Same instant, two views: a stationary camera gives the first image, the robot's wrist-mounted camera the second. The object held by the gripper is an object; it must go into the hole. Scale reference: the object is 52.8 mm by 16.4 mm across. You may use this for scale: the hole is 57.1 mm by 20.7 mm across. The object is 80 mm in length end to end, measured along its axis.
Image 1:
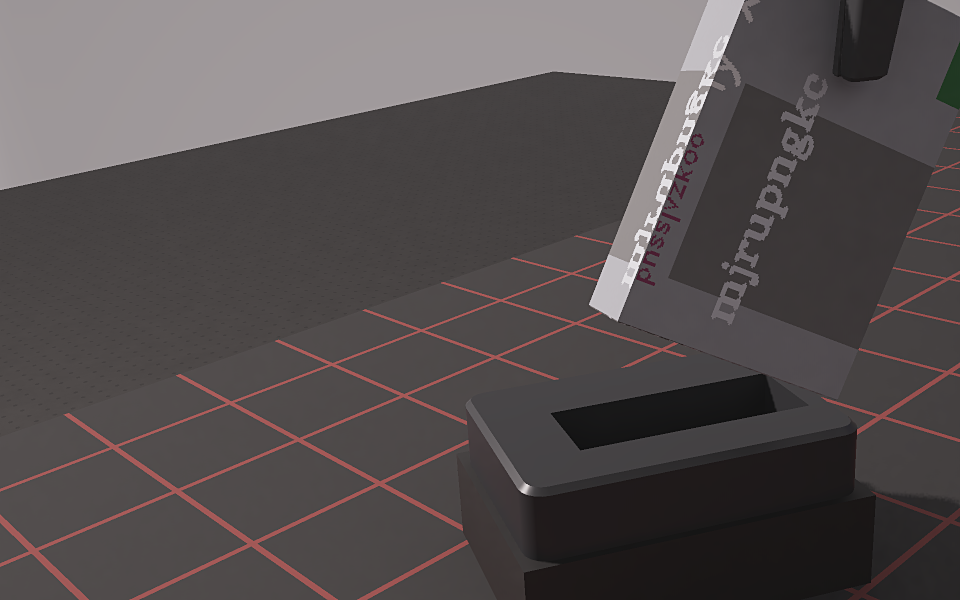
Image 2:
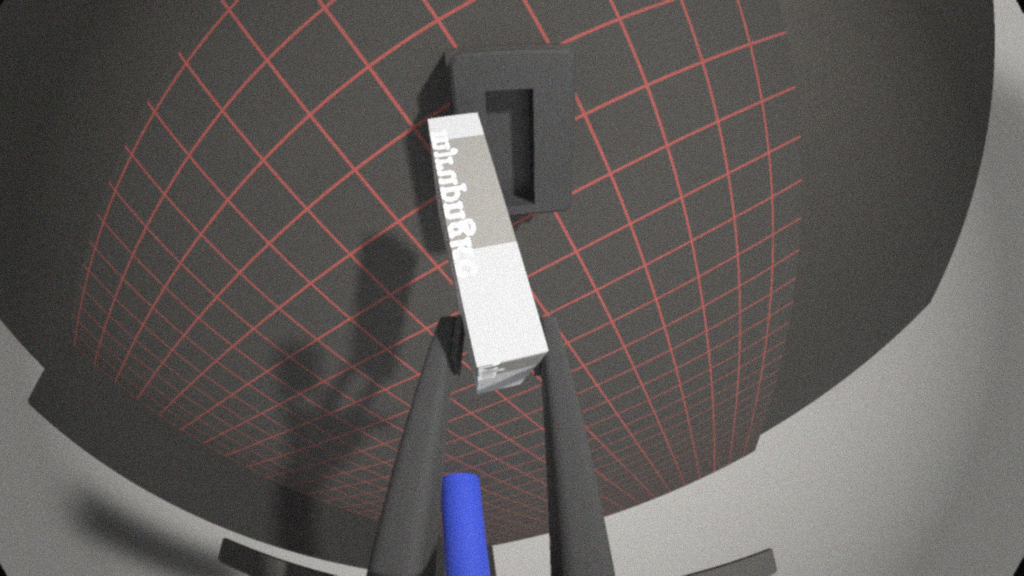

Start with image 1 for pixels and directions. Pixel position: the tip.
[712, 353]
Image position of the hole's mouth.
[678, 409]
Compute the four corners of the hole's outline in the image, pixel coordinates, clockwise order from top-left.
[550, 413], [765, 372], [809, 405], [580, 450]
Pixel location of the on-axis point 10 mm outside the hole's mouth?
[678, 370]
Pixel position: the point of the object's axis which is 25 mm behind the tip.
[758, 240]
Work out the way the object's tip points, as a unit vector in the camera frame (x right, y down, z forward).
[-0.36, 0.93, 0.09]
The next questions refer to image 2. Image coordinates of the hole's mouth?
[511, 150]
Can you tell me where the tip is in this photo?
[454, 167]
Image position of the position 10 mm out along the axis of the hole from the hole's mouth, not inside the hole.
[515, 158]
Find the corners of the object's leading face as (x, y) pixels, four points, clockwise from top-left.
[427, 118], [477, 112], [474, 204], [438, 210]
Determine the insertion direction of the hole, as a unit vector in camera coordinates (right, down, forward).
[-0.13, -0.63, 0.77]
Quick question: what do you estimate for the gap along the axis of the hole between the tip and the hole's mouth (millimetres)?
25
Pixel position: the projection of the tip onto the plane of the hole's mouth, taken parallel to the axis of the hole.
[454, 148]
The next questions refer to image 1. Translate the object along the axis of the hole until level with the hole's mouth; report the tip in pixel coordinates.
[712, 459]
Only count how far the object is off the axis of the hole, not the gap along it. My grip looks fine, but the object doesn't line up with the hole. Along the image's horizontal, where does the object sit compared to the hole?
To the right of it.
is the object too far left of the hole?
no
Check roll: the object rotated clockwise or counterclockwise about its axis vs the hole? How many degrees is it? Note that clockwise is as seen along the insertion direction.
2° clockwise
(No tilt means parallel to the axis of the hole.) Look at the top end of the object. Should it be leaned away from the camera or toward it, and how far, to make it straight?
Toward the camera, 19 degrees
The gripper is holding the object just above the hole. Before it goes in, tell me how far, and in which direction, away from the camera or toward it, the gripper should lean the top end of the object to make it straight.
19 degrees, toward the camera
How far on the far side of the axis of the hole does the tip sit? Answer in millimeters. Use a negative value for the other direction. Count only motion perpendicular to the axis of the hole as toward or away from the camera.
-25
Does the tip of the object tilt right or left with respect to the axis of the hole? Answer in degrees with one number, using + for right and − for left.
-22
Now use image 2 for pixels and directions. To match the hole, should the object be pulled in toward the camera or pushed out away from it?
Pushed out
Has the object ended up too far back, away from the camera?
No
